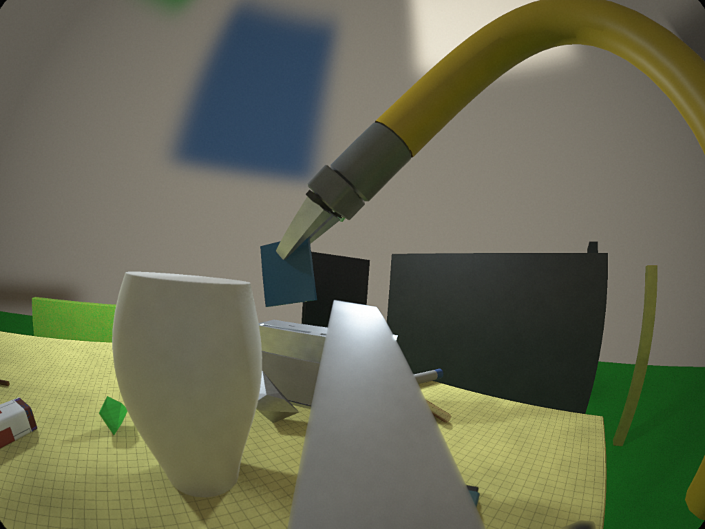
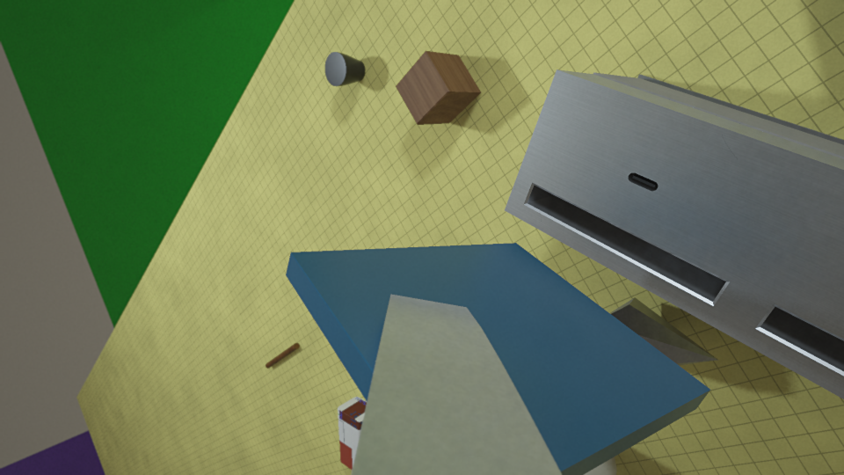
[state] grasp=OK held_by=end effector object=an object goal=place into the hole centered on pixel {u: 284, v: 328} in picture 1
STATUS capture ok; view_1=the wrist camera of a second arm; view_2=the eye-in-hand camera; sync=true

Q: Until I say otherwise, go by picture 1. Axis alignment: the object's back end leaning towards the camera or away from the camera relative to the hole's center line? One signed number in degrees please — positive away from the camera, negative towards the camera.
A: 10.2
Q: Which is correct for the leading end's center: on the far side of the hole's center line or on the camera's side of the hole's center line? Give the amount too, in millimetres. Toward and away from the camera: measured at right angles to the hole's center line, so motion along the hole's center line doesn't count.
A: camera's side, 13.0 mm
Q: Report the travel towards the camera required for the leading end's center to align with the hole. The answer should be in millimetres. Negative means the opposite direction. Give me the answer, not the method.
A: -13.0
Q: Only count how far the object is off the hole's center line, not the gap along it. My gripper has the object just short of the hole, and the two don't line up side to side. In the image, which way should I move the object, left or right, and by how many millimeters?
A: Left, 4.6 mm
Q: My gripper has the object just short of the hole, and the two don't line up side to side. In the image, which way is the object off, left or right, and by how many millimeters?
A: Right, 4.6 mm
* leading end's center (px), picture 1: (290, 303)
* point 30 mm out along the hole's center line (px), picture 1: (286, 302)
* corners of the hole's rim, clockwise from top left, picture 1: (260, 324), (263, 323), (311, 331), (308, 332)
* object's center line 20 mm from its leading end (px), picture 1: (288, 285)
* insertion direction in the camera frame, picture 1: [-0.07, 1.00, -0.05]
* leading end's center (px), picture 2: (592, 312)
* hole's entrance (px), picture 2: (614, 238)
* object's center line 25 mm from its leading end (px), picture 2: (530, 326)
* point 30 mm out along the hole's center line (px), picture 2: (573, 262)
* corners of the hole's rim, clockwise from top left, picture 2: (533, 185), (725, 282), (712, 302), (525, 203)
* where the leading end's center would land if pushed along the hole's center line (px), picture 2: (630, 281)
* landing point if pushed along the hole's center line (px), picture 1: (288, 331)
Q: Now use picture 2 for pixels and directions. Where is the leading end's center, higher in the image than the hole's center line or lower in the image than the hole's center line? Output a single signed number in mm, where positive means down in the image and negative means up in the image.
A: 12.2
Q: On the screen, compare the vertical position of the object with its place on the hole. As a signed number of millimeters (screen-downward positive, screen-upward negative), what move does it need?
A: -12.2 mm
